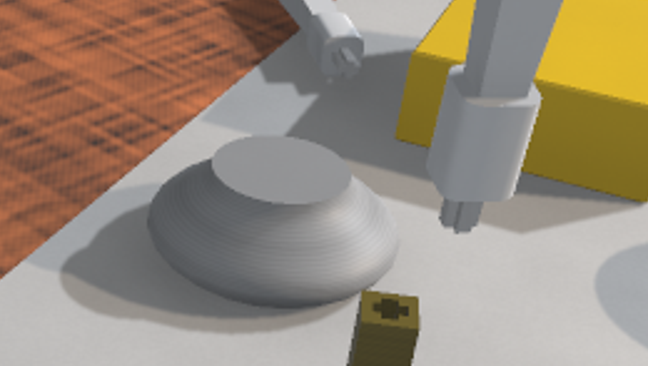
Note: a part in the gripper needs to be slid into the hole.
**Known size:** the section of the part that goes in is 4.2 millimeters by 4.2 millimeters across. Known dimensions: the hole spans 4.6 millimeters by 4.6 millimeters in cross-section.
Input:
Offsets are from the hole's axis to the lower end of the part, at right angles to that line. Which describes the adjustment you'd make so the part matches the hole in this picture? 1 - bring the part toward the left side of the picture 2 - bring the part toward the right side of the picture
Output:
1
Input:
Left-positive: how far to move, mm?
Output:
5.7 mm
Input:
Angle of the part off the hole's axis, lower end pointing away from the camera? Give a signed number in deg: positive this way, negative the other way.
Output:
5
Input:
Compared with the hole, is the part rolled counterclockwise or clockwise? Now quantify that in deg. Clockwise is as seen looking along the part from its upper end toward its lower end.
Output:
Hard to tell from this view: probably between 9° counterclockwise and 42° counterclockwise. I'd look again from closer, or from another side.
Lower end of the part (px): (457, 223)
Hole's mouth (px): (390, 309)
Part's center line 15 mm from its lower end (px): (485, 117)
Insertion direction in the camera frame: [-0.05, 0.80, 0.60]
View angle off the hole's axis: 56°
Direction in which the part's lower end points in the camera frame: [-0.04, 0.75, 0.67]
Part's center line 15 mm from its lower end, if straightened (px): (484, 112)
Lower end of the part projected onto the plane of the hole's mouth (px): (435, 316)
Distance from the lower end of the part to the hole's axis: 5.7 mm
